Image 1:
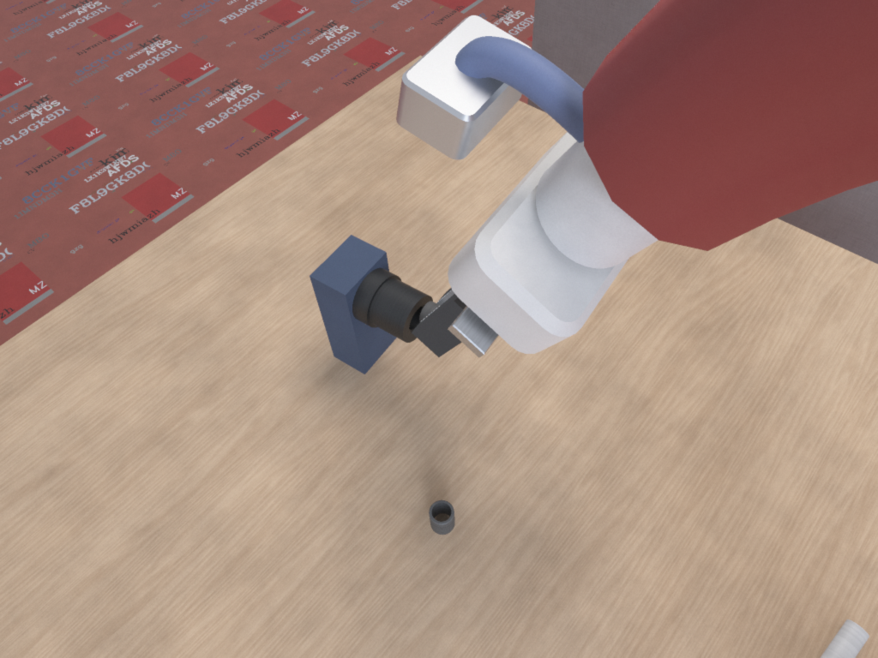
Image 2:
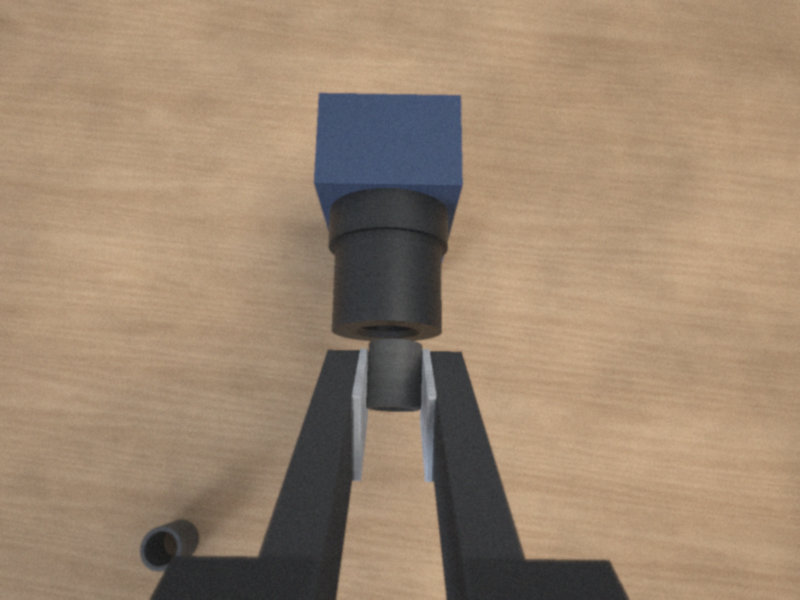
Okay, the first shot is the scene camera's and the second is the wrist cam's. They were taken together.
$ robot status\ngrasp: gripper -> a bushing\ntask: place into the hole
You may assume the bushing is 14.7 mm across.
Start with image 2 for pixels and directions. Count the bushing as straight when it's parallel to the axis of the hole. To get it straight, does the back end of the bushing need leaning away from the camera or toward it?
Away from the camera

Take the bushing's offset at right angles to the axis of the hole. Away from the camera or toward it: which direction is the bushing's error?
Toward the camera.

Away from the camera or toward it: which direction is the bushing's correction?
Away from the camera.

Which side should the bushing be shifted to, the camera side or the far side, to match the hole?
The far side, 7.8 mm.

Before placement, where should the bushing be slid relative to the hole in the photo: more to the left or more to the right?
It should be slid more to the left.
